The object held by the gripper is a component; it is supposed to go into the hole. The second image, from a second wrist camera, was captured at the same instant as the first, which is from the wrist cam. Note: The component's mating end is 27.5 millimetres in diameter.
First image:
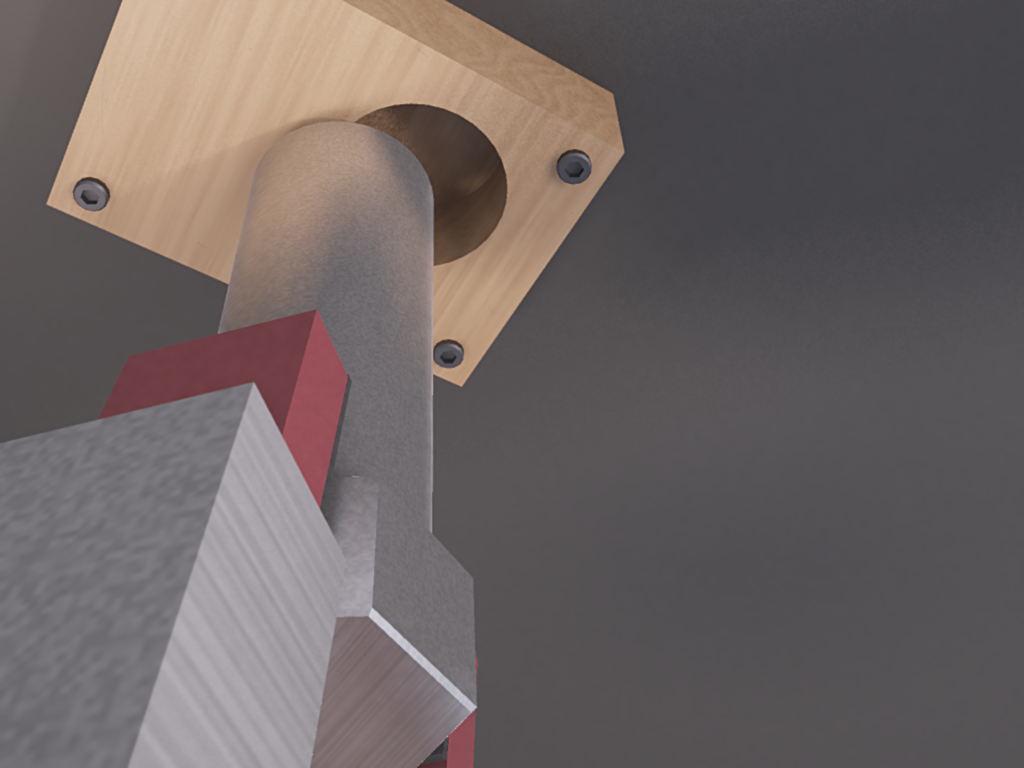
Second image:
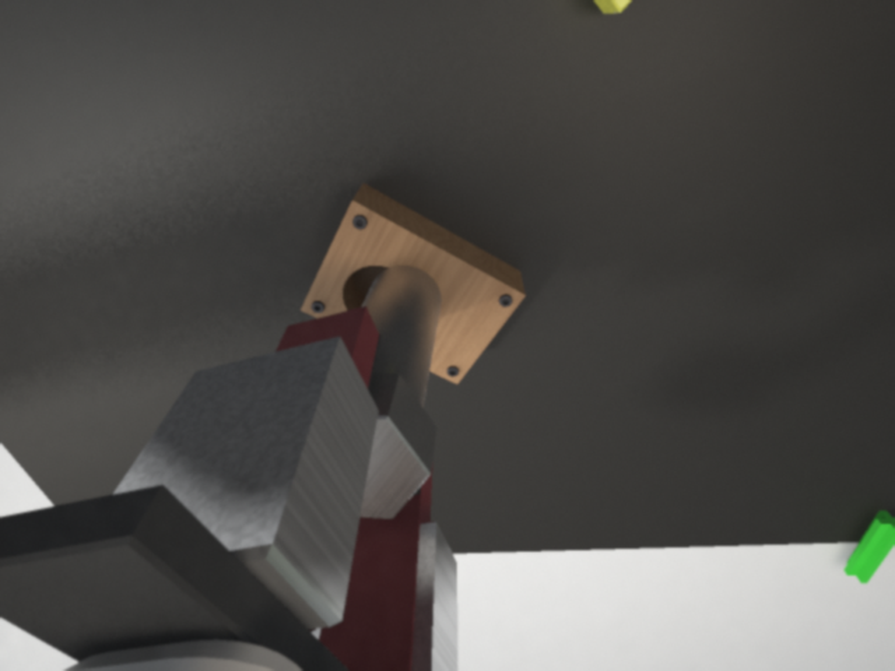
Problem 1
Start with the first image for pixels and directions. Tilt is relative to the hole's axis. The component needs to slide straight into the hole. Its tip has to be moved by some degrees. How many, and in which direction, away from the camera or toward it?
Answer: 3 degrees, away from the camera.
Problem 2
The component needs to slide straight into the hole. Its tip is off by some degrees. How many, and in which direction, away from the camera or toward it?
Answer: 3 degrees, toward the camera.
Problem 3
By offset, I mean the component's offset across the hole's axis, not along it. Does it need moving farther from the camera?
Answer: No.
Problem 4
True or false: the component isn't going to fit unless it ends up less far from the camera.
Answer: True
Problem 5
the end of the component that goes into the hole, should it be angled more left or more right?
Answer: right
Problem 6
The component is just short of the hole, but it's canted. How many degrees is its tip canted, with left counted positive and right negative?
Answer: +3°
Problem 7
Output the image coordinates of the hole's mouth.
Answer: (416, 189)
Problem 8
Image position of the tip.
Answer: (343, 202)
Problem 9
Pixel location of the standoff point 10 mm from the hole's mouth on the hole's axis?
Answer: (412, 222)
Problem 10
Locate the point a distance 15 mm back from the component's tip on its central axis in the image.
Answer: (336, 260)
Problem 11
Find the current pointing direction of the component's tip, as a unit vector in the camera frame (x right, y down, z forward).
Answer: [-0.05, -0.66, 0.75]
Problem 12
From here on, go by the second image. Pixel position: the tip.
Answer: (405, 299)
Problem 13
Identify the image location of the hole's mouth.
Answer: (378, 298)
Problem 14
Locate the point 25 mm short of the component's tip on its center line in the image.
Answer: (395, 330)
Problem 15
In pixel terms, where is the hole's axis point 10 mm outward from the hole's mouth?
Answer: (374, 311)
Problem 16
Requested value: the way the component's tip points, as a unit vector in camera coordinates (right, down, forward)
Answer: [0.07, -0.50, 0.87]
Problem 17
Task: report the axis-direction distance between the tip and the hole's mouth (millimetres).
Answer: 2.2
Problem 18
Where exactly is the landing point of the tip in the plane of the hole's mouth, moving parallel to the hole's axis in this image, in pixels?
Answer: (406, 296)
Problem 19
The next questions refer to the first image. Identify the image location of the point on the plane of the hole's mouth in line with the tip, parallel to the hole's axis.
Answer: (344, 195)
